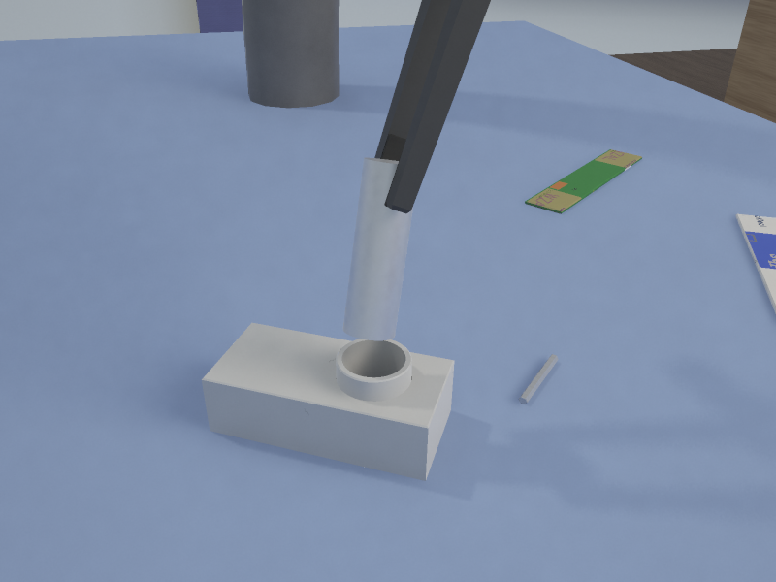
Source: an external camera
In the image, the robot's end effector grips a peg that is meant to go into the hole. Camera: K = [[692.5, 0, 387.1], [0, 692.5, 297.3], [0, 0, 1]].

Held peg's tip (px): [369, 332]
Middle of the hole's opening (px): [373, 357]
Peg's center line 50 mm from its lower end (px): [390, 169]
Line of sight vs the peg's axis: 73°
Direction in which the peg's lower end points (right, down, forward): [-0.13, 0.96, 0.25]
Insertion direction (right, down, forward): [-0.01, 0.86, 0.52]
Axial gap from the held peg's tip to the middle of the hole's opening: 1.02 cm
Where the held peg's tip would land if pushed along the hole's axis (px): [369, 358]
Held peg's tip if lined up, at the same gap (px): [373, 331]
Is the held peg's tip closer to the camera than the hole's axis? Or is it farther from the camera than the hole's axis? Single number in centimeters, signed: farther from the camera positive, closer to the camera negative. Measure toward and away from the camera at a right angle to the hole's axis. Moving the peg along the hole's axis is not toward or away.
-0.05
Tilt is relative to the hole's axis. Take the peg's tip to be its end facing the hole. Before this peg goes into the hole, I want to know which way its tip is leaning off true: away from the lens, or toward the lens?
Toward the lens
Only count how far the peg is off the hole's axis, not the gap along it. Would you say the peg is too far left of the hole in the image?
Yes
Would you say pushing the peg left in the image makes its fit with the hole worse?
Yes
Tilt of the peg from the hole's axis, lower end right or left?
Left
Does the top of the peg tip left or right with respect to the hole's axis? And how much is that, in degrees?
Right, 8°
